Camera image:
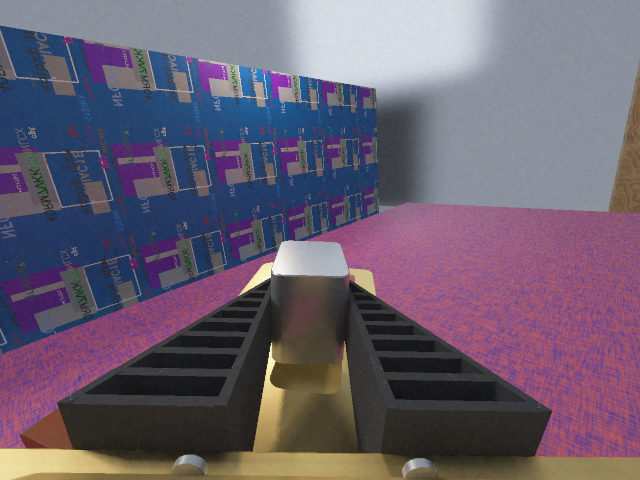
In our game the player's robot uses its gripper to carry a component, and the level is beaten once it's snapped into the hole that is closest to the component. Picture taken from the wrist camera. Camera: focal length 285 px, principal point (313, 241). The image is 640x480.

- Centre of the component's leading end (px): (308, 332)
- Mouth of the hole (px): (310, 355)
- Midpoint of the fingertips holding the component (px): (309, 291)
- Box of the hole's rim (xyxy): [266, 325, 343, 396]
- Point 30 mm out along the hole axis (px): (312, 292)
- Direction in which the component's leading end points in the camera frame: [-0.03, 0.96, 0.29]
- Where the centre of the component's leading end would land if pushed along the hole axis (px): (307, 362)
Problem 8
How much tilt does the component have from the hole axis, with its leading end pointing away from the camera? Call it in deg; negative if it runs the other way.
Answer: -1
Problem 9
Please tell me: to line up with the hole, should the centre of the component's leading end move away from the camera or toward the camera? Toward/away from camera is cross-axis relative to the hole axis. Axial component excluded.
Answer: Away
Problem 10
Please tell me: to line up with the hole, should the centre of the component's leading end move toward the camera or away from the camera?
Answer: Away
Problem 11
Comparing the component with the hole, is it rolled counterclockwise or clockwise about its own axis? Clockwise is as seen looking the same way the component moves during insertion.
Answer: Counterclockwise
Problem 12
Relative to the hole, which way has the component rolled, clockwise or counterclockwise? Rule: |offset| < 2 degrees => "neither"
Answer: Counterclockwise
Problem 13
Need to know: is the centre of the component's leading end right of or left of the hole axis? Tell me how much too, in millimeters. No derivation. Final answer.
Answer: Left, 1 mm
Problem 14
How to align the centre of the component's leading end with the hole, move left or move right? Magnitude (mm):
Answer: Right, 1 mm
